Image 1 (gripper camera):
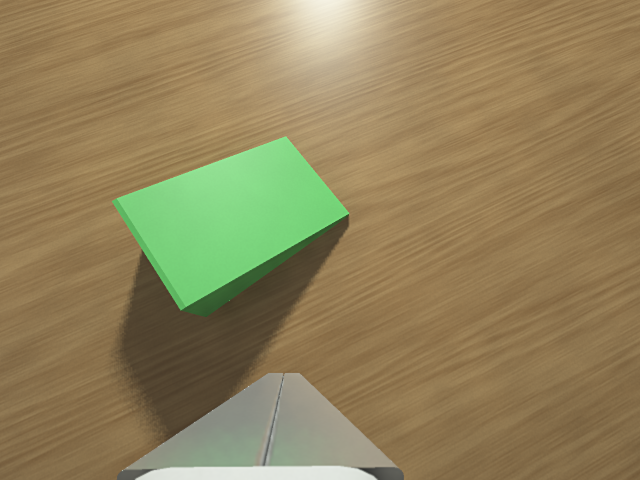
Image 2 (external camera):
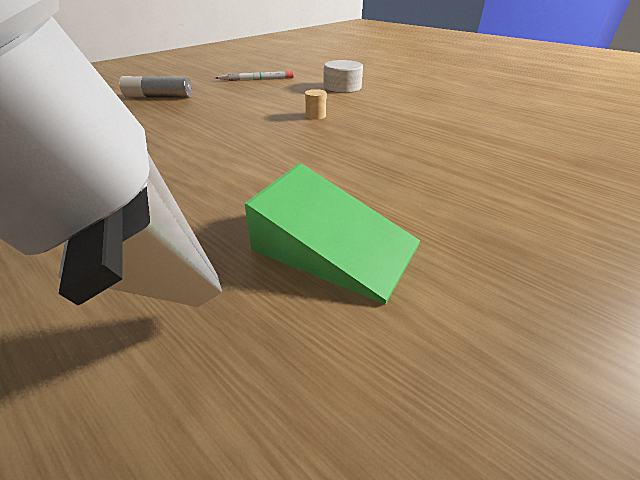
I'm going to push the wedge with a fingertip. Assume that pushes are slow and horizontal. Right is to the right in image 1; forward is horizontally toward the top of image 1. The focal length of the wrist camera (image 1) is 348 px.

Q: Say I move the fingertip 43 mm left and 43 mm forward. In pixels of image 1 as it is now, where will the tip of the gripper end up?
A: (180, 270)

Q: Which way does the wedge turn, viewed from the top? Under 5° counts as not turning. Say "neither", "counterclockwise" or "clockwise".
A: clockwise
